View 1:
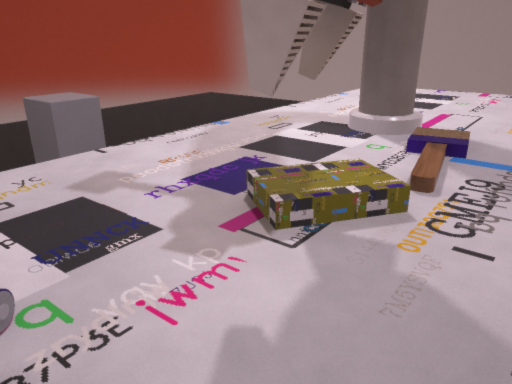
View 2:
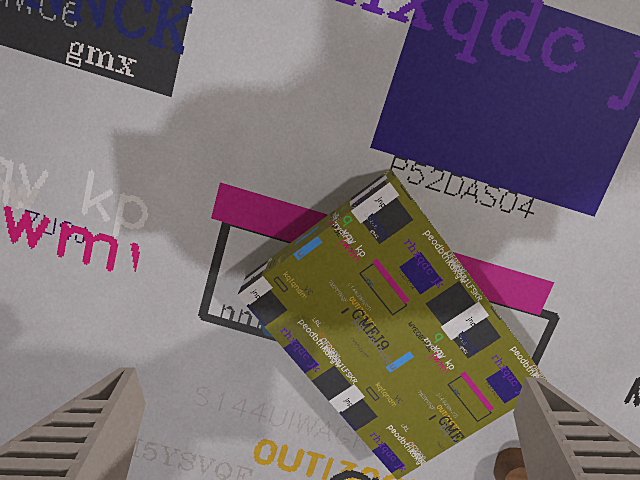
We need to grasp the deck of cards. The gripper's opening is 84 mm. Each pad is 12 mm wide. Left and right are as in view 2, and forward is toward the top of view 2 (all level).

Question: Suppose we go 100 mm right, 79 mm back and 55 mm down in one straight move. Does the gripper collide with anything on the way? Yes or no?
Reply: No
